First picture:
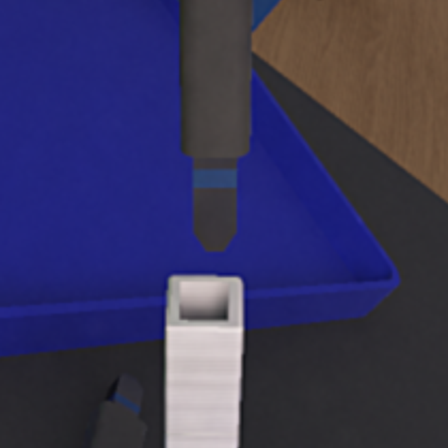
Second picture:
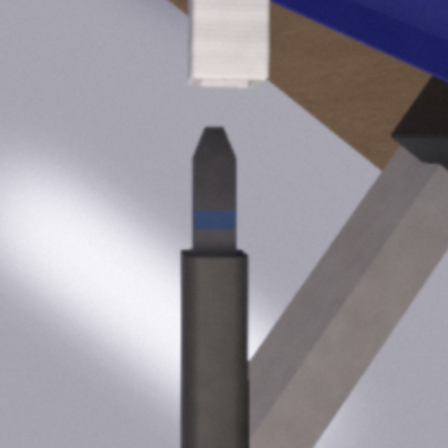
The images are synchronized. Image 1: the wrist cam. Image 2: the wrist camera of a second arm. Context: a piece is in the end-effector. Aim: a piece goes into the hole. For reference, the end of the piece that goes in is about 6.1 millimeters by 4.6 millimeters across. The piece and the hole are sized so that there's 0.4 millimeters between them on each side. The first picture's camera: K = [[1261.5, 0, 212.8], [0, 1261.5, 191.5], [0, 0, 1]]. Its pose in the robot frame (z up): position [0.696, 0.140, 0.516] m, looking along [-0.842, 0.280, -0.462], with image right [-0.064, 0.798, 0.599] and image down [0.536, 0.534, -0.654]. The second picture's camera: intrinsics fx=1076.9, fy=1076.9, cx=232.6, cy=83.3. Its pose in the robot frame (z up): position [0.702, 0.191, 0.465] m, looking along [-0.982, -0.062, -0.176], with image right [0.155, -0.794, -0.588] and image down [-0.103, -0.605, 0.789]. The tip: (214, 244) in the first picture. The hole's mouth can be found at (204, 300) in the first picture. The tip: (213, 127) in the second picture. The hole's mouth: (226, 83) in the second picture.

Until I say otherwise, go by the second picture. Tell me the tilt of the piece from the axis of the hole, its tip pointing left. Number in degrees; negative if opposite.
1.0
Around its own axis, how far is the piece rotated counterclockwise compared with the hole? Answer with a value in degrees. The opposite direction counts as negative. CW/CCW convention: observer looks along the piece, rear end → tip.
0.1
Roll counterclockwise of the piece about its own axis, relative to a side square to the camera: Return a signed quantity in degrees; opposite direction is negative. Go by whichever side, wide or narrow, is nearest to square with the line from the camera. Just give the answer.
-4.4
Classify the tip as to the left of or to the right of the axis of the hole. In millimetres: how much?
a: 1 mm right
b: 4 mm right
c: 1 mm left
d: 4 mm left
c
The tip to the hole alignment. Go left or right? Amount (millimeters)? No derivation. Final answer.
1 mm right
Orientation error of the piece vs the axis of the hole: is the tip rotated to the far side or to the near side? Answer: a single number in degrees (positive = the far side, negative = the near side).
-2.2
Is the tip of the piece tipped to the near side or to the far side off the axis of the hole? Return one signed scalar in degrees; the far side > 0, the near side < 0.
-2.2
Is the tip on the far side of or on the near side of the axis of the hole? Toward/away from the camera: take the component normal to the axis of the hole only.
Far side
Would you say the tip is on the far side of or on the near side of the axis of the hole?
Far side
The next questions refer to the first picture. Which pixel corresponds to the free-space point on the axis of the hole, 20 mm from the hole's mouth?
(208, 142)
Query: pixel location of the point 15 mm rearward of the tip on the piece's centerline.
(215, 123)
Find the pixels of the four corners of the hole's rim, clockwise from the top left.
(180, 281), (229, 282), (229, 321), (179, 320)
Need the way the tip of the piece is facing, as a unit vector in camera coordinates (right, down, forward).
[0.00, 0.86, 0.51]
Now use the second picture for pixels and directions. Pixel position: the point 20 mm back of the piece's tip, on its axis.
(213, 307)
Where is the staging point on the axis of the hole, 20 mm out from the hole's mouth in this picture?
(223, 269)
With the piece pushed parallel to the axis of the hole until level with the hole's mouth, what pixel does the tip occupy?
(214, 87)
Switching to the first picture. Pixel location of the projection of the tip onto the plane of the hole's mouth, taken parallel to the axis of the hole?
(213, 278)
